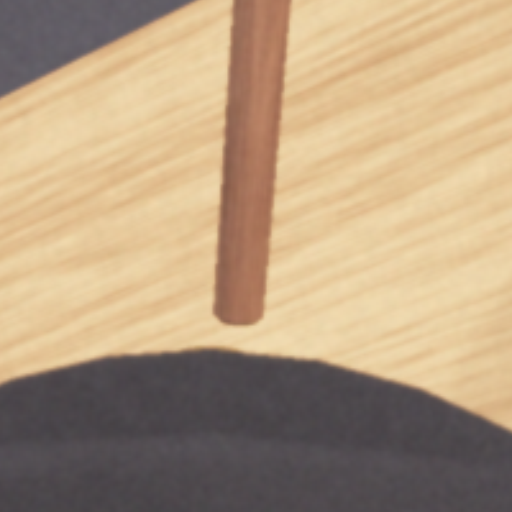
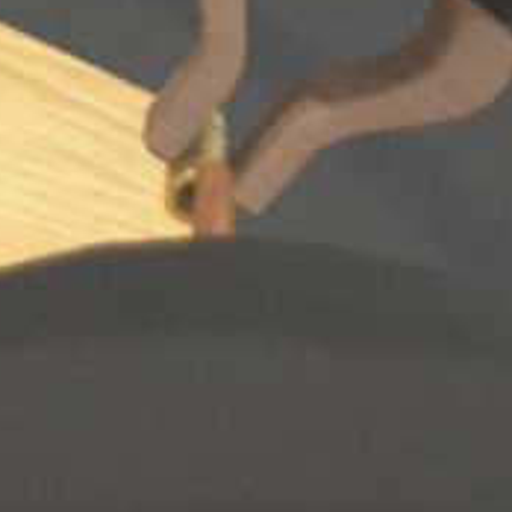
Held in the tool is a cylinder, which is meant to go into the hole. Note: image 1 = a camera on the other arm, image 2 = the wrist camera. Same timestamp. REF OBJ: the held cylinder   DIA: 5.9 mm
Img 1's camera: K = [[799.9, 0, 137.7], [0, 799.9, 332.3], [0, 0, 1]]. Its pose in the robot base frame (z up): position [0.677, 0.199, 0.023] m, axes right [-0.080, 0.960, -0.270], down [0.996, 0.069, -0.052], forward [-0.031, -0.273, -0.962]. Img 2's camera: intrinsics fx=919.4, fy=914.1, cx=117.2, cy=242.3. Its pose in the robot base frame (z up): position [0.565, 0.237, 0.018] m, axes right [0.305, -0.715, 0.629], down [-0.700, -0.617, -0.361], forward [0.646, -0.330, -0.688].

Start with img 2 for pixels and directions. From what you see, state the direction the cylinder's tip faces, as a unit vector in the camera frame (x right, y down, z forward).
[0.09, -0.48, 0.87]
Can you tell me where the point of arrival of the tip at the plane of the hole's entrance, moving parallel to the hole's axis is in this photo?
[213, 152]
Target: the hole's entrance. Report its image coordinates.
[195, 200]
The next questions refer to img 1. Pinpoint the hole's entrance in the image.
[211, 356]
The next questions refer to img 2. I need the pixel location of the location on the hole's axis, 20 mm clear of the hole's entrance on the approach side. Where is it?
[192, 266]
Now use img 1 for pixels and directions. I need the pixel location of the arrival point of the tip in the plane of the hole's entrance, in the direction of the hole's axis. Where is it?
[236, 381]
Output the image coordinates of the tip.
[237, 319]
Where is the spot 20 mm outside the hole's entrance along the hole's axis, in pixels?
[213, 201]
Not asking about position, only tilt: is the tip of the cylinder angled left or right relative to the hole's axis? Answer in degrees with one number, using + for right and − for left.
-3
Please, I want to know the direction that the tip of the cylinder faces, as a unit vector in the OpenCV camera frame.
[-0.03, 0.94, 0.34]
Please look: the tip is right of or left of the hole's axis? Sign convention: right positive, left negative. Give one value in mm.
3.1
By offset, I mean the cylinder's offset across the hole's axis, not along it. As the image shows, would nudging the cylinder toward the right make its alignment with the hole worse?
Yes
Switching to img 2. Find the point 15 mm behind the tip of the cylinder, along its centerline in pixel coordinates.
[213, 217]
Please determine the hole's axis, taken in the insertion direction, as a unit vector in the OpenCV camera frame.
[0.09, -0.55, 0.83]
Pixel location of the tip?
[213, 174]
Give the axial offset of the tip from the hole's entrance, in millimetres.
7.5 mm
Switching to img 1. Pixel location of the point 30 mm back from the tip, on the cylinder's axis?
[258, 43]
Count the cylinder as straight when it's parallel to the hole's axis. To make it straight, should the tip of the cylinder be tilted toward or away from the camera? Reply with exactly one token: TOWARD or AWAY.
TOWARD
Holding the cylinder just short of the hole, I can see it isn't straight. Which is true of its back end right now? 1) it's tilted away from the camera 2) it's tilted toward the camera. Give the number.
2
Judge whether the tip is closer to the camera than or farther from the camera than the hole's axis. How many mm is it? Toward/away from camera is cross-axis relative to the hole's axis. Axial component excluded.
closer, 9.2 mm
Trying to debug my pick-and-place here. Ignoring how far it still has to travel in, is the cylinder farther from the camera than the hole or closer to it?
Closer
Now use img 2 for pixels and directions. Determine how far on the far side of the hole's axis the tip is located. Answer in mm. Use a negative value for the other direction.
-9.3
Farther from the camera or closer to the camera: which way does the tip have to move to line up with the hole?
farther
